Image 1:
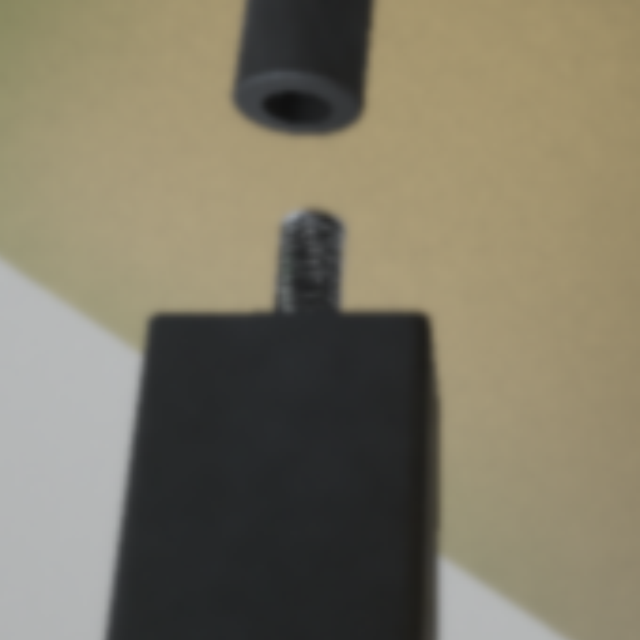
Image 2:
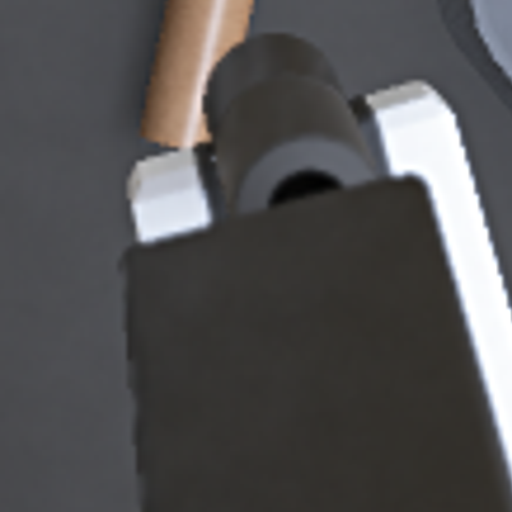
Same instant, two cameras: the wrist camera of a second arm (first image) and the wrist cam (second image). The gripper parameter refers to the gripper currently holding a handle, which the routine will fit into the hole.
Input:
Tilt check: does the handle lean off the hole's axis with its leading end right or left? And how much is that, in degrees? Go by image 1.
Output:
2° left
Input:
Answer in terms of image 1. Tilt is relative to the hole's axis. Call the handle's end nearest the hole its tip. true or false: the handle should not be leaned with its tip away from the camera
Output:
true
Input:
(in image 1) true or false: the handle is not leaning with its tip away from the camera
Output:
false
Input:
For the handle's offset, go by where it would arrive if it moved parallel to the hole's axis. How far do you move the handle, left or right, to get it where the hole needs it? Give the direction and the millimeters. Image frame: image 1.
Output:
2.6 mm left
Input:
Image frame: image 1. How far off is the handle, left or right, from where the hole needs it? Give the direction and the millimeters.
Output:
2.6 mm right
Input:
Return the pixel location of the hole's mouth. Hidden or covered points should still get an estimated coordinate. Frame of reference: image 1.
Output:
(297, 108)
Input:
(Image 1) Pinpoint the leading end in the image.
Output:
(313, 224)
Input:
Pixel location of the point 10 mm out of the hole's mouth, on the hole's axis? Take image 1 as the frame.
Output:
(285, 207)
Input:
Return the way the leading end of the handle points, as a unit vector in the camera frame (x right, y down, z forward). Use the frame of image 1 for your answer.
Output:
[0.00, -0.80, 0.59]
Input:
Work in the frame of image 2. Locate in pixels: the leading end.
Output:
(290, 258)
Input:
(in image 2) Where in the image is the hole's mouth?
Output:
(308, 209)
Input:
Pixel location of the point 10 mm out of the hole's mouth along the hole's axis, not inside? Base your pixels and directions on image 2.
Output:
(323, 253)
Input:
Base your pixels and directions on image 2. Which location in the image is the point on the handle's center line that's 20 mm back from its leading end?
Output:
(315, 387)
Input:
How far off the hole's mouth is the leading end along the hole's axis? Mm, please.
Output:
11.1 mm
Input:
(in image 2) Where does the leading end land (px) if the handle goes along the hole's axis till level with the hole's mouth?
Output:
(275, 208)
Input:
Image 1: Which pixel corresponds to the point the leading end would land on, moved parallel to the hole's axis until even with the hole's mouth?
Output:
(325, 113)
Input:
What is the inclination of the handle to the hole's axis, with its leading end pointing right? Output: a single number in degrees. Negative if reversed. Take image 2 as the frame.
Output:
3
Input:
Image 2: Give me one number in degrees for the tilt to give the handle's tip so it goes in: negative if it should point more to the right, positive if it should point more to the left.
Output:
+3°
